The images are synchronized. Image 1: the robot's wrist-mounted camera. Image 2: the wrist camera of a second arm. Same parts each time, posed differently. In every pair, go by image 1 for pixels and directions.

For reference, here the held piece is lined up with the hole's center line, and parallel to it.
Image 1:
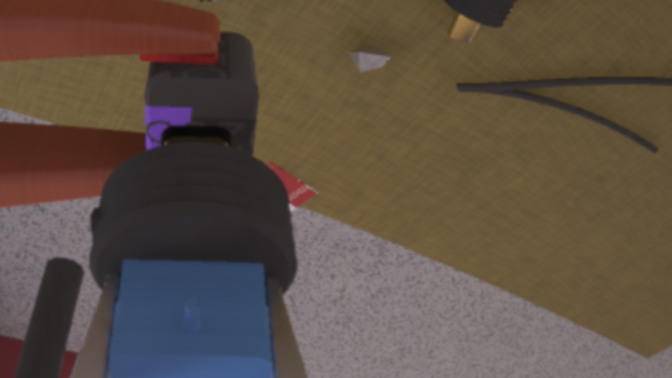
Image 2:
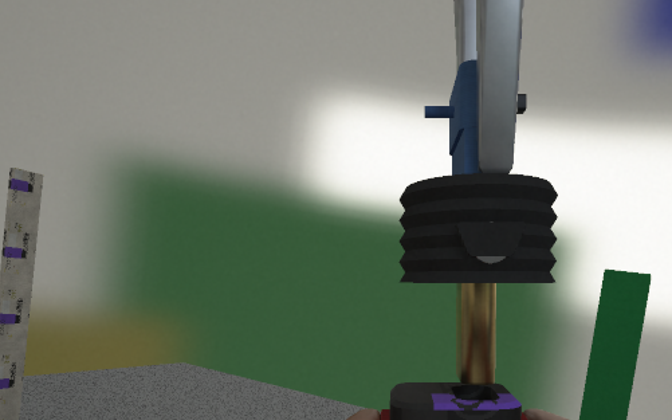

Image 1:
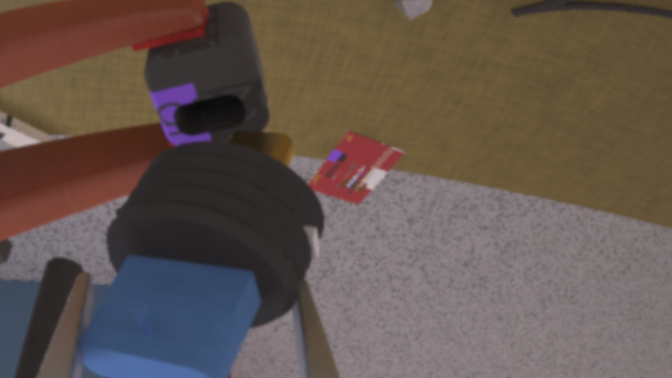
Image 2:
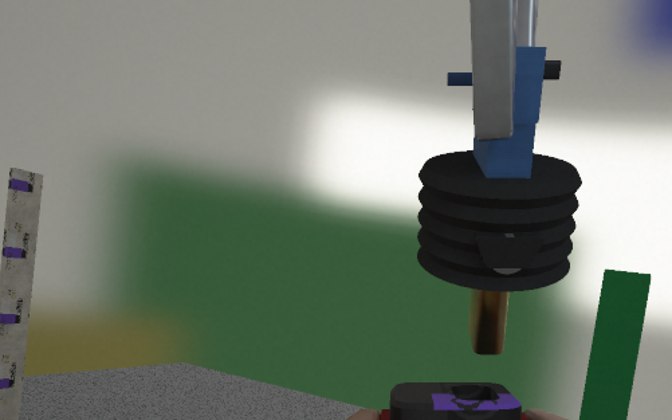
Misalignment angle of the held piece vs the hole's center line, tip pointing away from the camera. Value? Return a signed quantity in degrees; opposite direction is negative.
-4
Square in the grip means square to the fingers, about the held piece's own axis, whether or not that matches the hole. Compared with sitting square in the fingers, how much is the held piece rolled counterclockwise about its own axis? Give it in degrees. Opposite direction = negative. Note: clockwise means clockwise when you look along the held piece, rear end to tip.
17
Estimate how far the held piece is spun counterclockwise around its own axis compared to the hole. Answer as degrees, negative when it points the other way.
-1
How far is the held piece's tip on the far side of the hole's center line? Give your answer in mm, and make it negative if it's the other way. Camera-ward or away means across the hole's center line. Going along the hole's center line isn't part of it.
2.1
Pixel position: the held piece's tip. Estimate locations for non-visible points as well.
(263, 143)
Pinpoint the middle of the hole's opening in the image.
(209, 115)
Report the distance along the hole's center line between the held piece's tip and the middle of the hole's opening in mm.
11.6 mm

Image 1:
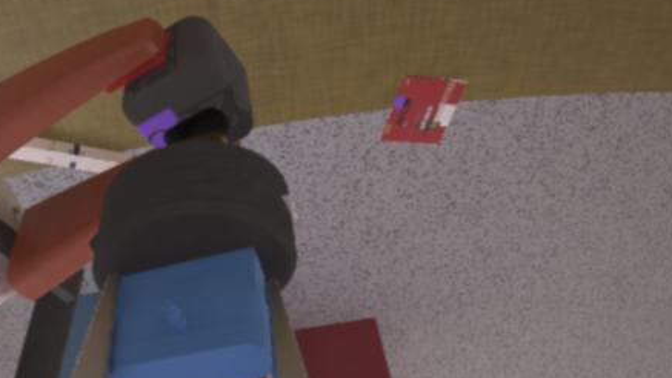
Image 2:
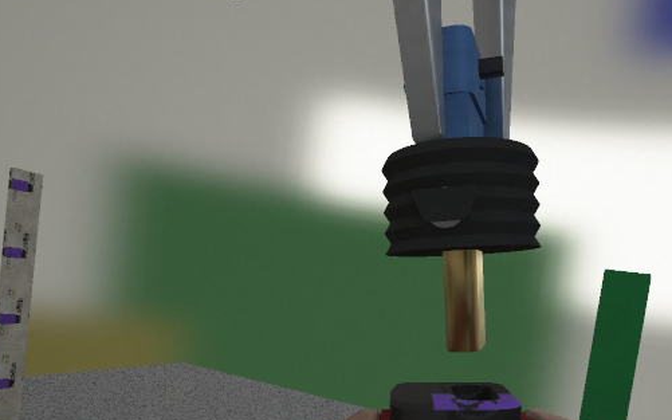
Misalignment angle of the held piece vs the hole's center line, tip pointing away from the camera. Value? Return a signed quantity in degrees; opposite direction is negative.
2
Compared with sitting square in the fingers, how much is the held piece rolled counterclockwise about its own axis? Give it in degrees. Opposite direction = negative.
20
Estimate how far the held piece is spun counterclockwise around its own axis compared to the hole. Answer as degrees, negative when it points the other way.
-15
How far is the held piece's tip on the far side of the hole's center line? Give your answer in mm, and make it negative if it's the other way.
-2.2
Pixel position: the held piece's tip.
(196, 149)
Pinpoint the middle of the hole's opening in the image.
(196, 131)
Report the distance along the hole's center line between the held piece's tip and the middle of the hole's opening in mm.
11.0 mm

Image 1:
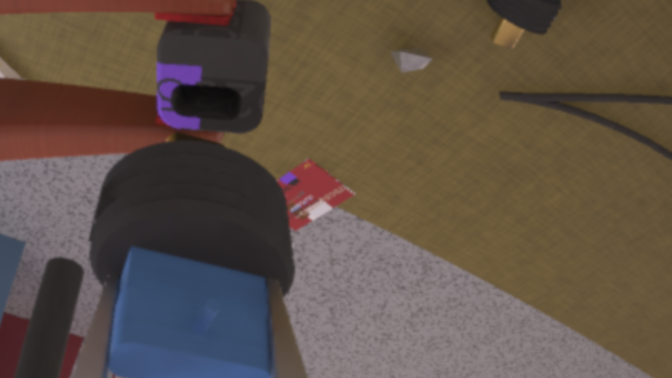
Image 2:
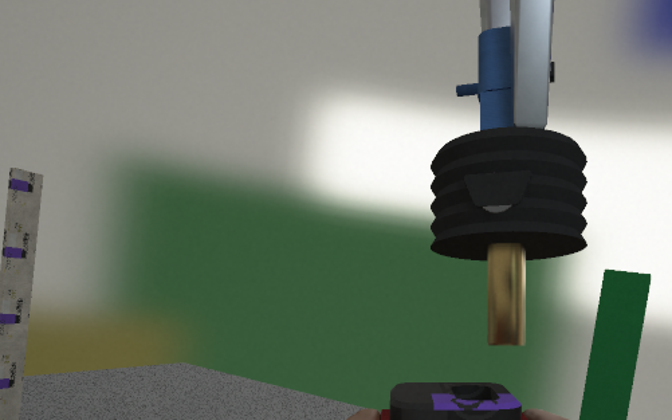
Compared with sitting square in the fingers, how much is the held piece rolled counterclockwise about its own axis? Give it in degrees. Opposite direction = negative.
-16
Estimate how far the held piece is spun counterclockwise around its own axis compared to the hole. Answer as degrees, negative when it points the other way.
-16
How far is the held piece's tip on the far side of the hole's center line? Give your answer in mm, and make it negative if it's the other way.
7.7
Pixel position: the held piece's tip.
(196, 149)
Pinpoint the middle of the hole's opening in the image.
(206, 102)
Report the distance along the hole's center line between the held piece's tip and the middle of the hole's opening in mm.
11.8 mm

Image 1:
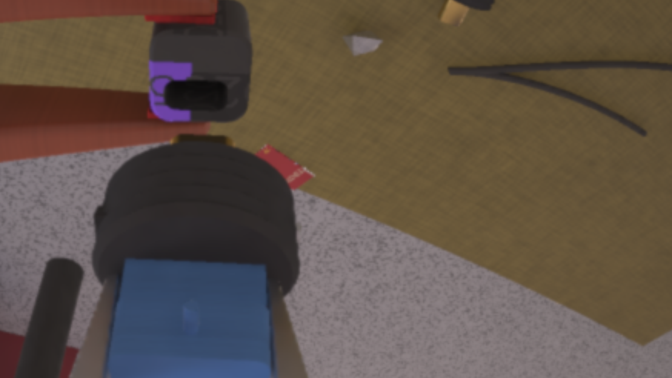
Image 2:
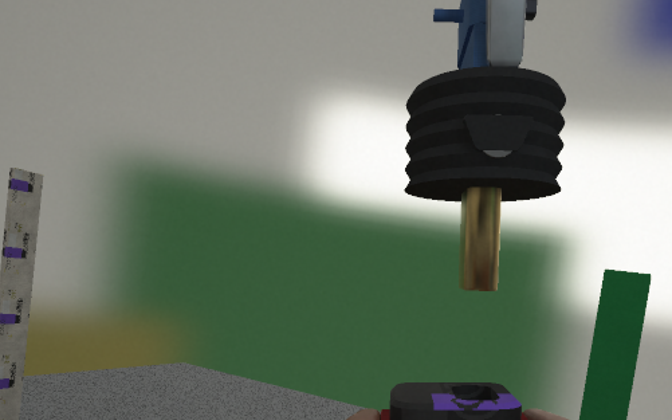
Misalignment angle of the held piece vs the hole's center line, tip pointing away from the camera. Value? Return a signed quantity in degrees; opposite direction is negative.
-1
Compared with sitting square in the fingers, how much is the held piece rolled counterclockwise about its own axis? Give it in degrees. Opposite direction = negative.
0
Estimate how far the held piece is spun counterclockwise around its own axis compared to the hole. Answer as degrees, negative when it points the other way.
0
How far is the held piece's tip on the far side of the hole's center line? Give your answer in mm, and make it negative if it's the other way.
0.7
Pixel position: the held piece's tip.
(202, 146)
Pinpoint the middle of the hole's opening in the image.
(196, 95)
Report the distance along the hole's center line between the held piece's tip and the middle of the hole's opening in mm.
25.4 mm

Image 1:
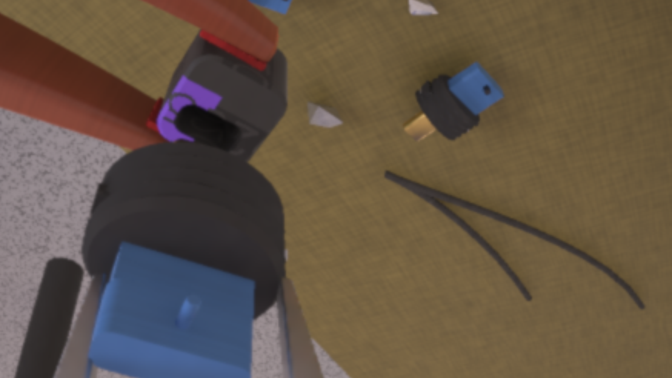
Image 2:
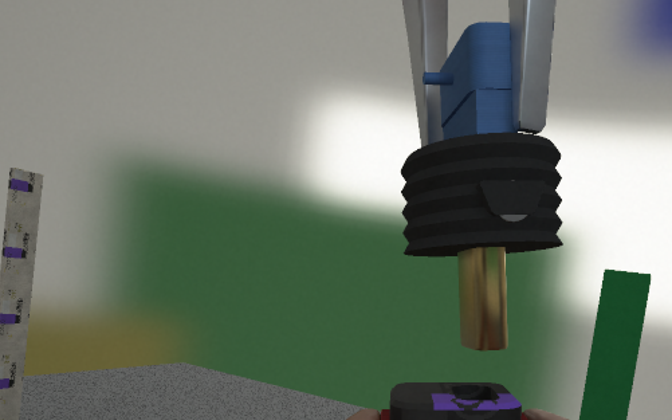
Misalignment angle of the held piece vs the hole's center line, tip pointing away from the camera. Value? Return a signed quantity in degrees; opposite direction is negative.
2
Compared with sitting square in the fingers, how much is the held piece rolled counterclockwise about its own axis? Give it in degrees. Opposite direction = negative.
-17
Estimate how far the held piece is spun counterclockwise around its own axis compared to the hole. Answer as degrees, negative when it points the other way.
10
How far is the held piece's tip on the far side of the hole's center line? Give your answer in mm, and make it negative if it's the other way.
2.0
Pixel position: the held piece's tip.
(199, 156)
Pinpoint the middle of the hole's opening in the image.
(207, 128)
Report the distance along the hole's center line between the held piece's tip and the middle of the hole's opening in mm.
11.3 mm
